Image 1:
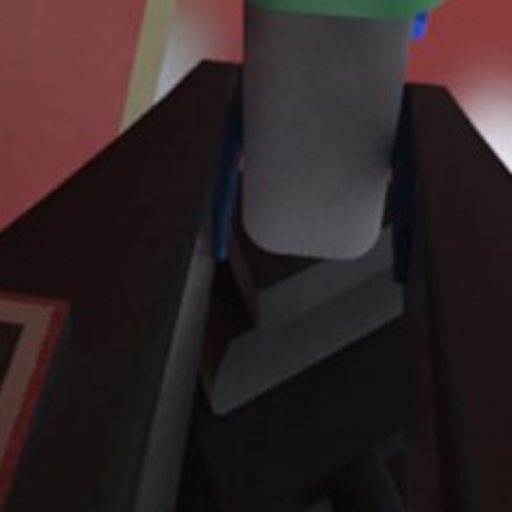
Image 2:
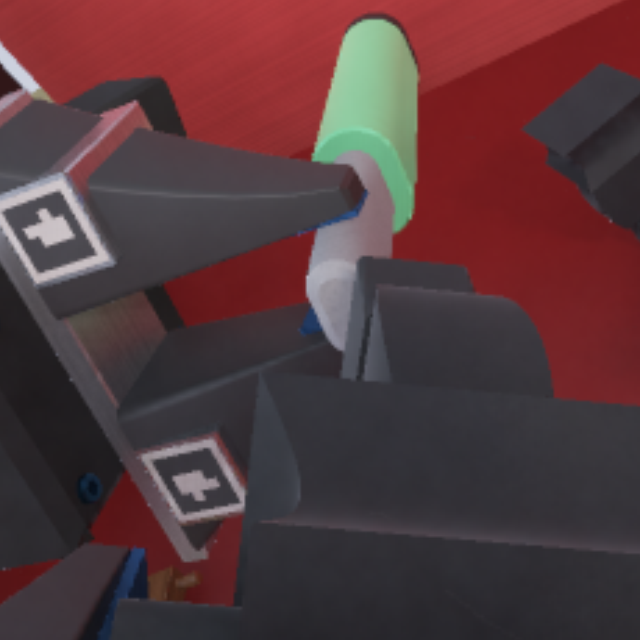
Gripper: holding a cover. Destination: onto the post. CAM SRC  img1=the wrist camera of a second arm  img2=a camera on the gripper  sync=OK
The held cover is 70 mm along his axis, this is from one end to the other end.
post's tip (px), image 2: [345, 314]
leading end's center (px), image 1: [309, 198]
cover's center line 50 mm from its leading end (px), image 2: [453, 597]

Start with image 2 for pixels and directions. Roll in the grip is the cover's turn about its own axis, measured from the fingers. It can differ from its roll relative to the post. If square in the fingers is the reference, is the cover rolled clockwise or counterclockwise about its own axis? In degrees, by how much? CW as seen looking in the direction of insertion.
clockwise, 6 deg
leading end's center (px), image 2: [401, 333]

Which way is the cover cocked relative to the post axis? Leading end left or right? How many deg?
left, 6 deg

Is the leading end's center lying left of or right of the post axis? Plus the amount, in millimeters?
right, 8.1 mm

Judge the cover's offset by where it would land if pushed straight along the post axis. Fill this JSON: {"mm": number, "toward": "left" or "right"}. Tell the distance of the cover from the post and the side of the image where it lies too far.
{"mm": 8.1, "toward": "right"}

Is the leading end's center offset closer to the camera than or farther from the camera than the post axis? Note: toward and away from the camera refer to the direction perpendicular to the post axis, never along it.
closer

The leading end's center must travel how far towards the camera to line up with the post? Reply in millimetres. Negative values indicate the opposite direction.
-4.1
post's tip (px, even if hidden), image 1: [310, 224]
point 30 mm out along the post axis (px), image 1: [300, 340]
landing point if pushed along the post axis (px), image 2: [403, 295]

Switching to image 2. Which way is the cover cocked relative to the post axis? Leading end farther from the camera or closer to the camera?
farther
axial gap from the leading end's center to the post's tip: 10.5 mm
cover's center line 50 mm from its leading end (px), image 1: [299, 321]
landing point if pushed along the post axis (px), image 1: [313, 153]

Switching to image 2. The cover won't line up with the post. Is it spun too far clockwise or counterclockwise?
It's spun 30° too far clockwise.

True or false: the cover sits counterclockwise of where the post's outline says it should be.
False.
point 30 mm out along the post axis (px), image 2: [327, 442]

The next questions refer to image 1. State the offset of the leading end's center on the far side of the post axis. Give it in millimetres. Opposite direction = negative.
9.1
